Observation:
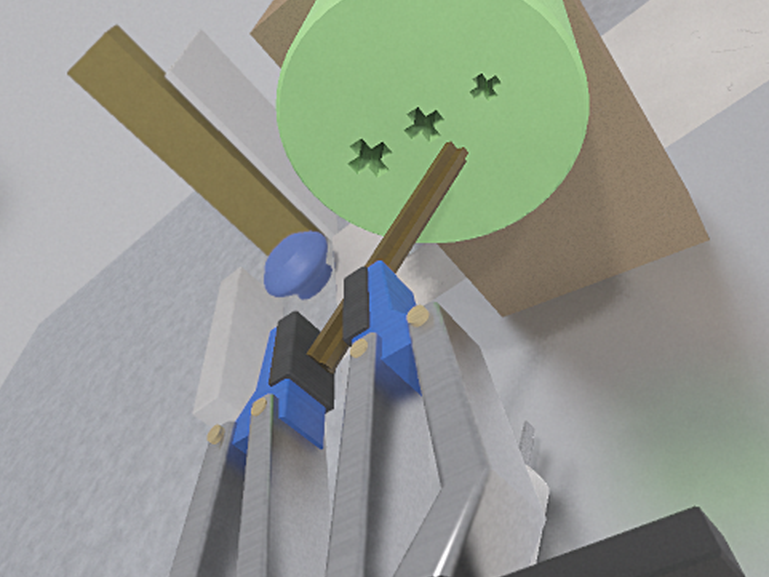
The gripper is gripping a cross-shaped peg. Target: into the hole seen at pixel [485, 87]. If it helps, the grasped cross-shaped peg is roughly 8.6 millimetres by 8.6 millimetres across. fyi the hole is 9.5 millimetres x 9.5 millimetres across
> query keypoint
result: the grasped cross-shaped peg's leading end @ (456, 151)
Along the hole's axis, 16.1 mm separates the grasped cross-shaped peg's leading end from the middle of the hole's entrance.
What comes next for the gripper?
Swing the cross-shaped peg's tail end 25° right and 17° to the near side, pivoting on its tip. Move the cross-shaped peg 9 mm right and 13 mm to the near side. Then push it straight in.
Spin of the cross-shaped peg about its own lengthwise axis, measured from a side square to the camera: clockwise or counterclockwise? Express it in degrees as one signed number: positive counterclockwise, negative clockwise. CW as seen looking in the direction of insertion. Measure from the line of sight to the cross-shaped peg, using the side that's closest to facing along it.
-32
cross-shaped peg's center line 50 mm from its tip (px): (374, 278)
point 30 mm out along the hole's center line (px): (486, 138)
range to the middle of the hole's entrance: 19.5 cm
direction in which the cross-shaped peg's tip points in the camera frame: [0.53, -0.77, 0.37]
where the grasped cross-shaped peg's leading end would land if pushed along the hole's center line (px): (457, 125)
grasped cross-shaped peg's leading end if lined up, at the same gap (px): (486, 113)
